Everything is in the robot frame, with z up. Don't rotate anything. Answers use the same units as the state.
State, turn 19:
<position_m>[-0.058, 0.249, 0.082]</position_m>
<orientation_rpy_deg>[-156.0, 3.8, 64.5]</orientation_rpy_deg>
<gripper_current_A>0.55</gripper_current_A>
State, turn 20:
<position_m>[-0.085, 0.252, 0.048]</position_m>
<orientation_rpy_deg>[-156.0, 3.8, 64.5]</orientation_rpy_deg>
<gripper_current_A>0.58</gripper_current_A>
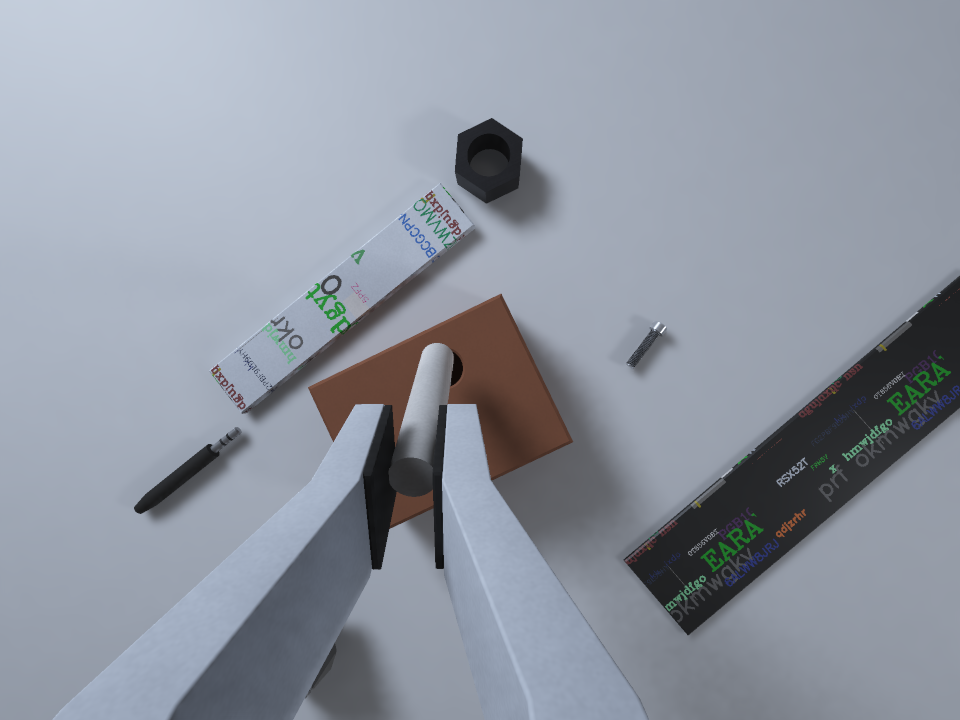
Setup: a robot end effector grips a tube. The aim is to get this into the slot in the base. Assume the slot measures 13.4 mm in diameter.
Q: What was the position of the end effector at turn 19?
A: [-0.058, 0.249, 0.082]
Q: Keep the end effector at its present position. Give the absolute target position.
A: [-0.085, 0.252, 0.048]
